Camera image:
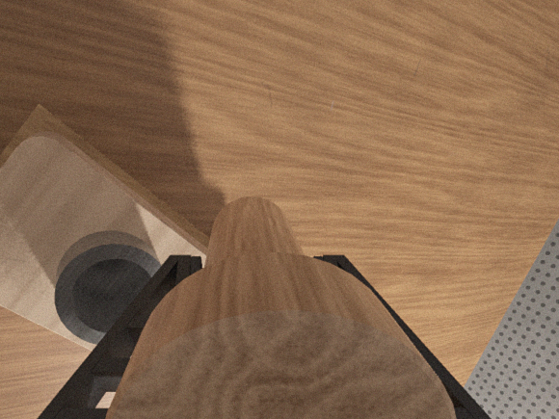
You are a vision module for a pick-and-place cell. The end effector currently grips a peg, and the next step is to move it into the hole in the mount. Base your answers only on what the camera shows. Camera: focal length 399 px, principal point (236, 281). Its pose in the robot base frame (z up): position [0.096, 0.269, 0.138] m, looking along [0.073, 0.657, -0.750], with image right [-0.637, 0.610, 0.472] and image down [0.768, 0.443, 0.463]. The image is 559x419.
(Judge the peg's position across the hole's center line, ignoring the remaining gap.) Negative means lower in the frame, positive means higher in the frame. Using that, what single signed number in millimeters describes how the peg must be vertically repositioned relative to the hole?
-13 mm
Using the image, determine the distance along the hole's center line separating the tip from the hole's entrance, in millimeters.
5
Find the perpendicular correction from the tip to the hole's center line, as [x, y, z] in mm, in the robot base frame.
[32.4, -15.0, -2.8]
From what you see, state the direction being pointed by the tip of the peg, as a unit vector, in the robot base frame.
[-0.23, 0.43, -0.87]
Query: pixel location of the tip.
(251, 235)
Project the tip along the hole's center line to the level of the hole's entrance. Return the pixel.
(243, 230)
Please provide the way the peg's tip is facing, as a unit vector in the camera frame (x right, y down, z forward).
[0.00, -0.39, 0.92]
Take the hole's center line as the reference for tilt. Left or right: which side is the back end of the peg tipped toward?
Left
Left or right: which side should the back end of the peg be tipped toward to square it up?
Right
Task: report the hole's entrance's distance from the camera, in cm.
10.1 cm
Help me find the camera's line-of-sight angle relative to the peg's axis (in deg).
16
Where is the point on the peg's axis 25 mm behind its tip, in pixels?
(255, 273)
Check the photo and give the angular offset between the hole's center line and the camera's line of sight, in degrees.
25
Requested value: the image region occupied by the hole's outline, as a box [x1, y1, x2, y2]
[71, 258, 156, 332]
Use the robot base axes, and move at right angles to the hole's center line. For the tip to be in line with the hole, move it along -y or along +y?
-y
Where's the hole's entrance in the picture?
(115, 297)
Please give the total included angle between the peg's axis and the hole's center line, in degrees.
21
